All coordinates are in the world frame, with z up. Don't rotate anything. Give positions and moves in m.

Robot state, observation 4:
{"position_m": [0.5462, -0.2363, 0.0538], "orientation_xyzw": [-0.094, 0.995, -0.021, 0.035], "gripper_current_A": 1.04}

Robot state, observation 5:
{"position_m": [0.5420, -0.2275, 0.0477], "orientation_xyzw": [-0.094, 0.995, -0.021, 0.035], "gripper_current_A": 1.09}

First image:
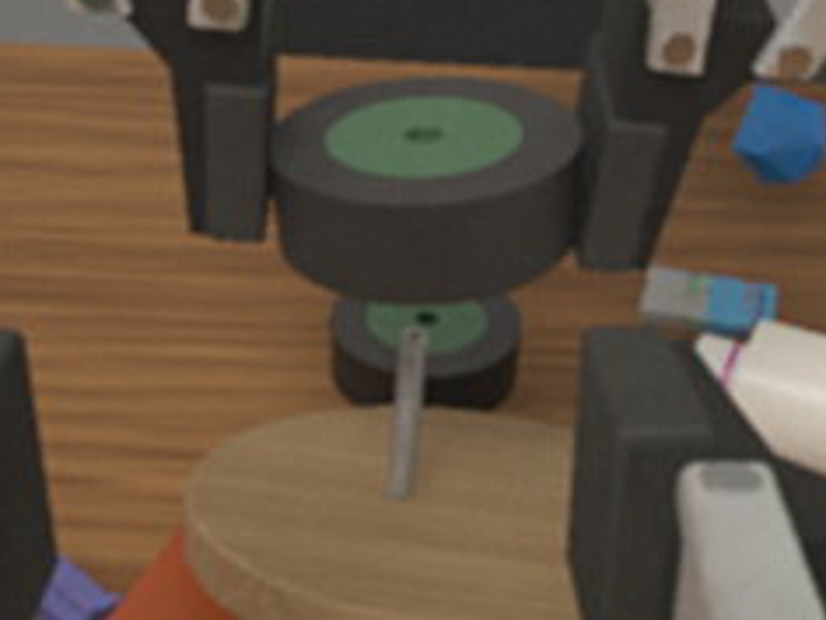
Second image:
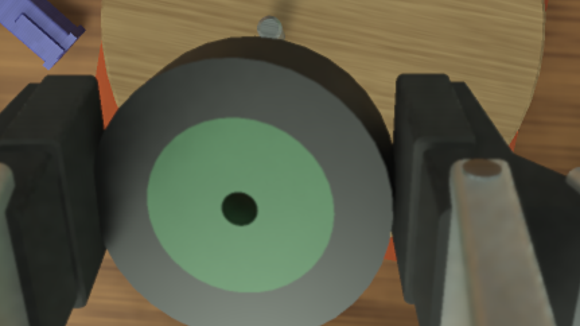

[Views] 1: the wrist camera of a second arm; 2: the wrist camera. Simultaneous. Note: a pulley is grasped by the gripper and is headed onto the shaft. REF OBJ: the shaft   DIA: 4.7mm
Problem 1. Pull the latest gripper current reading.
1.09 A
